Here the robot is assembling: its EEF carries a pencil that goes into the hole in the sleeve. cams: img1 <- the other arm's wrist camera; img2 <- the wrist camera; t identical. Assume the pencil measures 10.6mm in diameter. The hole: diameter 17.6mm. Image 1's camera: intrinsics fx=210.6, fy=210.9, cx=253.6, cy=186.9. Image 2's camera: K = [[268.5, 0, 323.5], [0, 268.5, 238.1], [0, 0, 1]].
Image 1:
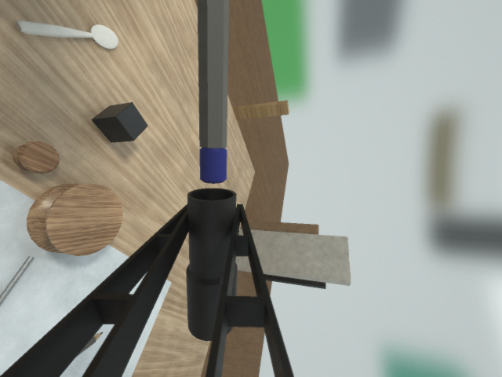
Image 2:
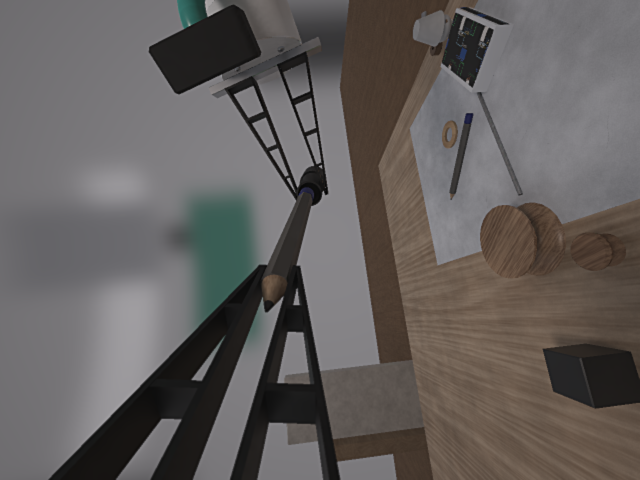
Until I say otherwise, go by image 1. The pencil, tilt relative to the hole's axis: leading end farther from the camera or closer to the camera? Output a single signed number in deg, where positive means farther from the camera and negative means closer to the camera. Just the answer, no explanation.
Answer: 0
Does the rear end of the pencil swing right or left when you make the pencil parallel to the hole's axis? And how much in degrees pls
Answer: 0°
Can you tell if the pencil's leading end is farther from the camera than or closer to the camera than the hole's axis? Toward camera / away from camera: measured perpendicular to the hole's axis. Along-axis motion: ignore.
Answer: closer
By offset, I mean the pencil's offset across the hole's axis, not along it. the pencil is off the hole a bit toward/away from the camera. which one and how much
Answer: toward, 1.7 mm
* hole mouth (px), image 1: (212, 194)
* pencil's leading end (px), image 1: (213, 181)
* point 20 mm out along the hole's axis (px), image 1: (212, 145)
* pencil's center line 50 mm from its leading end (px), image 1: (213, 41)
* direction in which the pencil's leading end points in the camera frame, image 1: [-0.05, 0.97, 0.25]
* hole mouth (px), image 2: (309, 193)
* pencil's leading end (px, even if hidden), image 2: (307, 194)
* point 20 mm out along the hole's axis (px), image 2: (307, 200)
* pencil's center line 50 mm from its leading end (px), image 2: (299, 215)
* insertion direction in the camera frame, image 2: [0.03, -0.40, 0.92]
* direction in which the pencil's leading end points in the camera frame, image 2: [0.03, -0.40, 0.92]
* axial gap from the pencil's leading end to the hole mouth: 6.0 mm
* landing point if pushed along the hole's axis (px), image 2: (307, 192)
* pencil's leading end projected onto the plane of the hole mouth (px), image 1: (213, 195)
